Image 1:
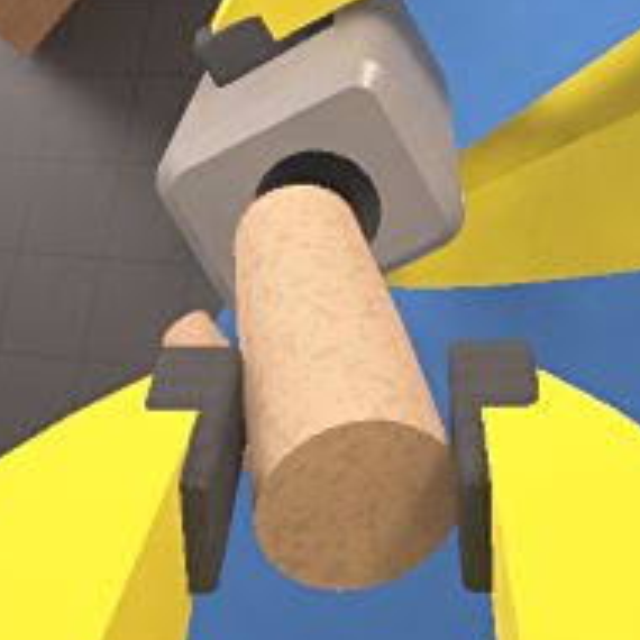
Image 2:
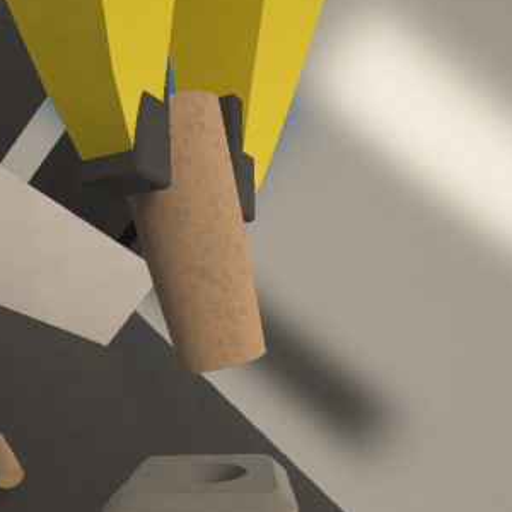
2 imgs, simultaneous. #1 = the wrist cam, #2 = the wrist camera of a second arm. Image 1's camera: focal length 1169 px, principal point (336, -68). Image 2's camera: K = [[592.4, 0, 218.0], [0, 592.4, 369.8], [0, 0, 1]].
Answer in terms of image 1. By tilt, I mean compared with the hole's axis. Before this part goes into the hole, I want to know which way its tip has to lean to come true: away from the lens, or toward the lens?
Away from the lens
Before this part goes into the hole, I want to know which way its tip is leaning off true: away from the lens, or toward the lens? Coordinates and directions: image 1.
Toward the lens
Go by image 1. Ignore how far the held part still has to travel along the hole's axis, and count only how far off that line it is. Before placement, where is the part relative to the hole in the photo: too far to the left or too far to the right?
It's too far to the left.
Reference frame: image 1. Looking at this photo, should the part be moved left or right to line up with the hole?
It should be moved right.
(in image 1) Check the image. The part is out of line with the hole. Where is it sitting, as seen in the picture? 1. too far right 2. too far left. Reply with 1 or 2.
2
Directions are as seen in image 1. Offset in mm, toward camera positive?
4.4 mm
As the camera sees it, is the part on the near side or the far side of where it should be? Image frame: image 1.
the near side
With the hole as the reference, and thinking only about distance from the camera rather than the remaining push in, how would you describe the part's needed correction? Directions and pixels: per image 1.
Further from the camera
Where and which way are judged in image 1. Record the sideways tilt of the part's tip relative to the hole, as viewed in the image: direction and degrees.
Left, 13°
